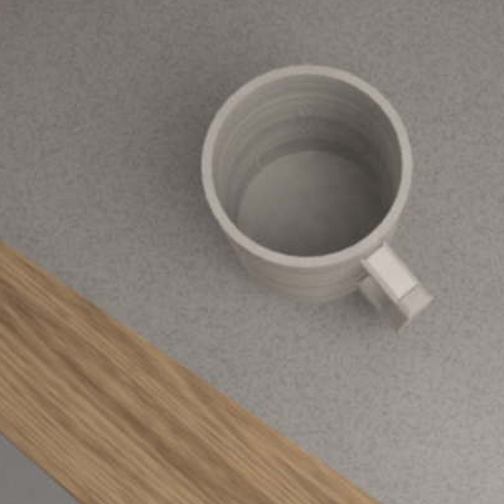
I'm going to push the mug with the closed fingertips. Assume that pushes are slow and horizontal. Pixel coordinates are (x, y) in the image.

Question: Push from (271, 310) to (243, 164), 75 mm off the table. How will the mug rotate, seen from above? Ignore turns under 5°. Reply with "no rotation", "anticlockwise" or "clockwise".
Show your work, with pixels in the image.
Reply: In the image, it goes mostly up.
The center of mass is at (319, 212). Projected to the push's height, it's at (318, 184).
The push's line passes left of the center of mass.
Pushing up, left of the center of mass, turns it clockwise.
Answer: clockwise
